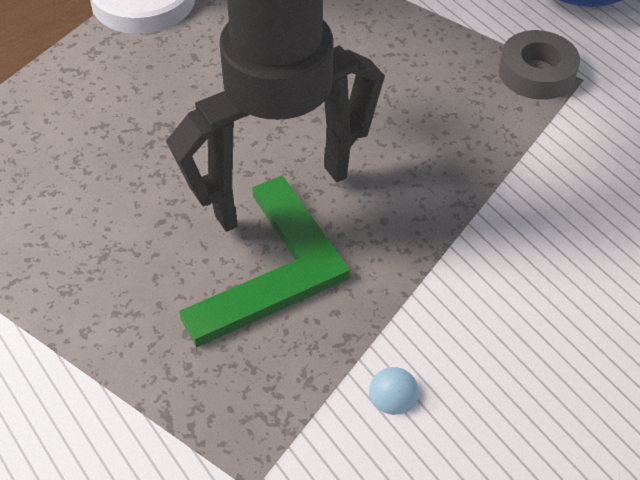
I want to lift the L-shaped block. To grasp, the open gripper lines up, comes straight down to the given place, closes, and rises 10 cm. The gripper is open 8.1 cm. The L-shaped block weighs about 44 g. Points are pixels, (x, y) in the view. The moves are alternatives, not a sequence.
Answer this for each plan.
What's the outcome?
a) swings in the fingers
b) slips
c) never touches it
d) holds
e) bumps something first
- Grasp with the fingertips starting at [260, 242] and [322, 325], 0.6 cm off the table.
d
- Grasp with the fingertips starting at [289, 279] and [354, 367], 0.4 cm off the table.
e
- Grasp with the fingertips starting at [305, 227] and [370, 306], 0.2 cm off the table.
e
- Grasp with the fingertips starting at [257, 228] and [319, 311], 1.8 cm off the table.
c
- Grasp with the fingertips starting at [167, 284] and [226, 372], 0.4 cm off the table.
d
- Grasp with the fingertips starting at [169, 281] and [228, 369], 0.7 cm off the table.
d
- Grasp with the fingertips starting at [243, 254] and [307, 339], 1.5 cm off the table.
c
